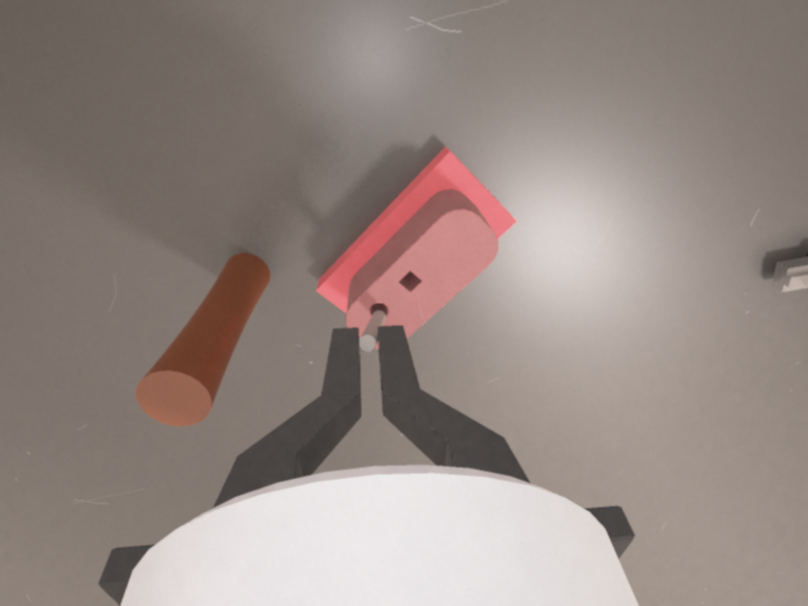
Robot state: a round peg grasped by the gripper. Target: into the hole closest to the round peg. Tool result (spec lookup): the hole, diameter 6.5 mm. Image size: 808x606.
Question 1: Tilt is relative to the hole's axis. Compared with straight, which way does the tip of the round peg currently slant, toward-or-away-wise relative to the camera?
Away from the camera
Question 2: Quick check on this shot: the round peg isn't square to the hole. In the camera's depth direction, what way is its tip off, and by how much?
Away from the camera, 21°
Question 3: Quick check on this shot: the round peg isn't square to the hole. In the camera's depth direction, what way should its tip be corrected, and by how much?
Toward the camera, 21°
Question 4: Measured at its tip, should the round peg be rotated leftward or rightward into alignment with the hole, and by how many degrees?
Leftward, 5°
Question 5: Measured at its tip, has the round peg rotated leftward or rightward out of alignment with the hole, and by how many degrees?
Rightward, 5°
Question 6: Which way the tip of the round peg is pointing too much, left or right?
It points too much to the right.
